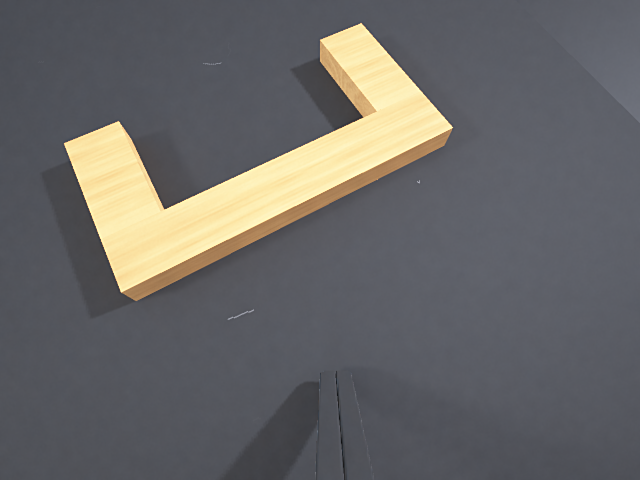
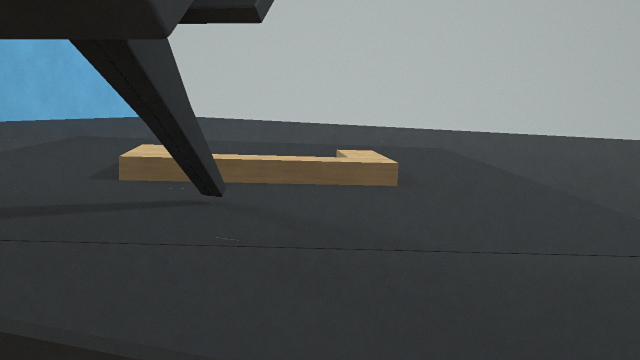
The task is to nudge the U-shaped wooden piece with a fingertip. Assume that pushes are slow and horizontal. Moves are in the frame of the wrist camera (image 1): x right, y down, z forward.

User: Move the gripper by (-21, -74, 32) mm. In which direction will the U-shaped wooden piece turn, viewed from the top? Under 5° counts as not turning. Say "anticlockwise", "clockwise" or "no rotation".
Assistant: no rotation
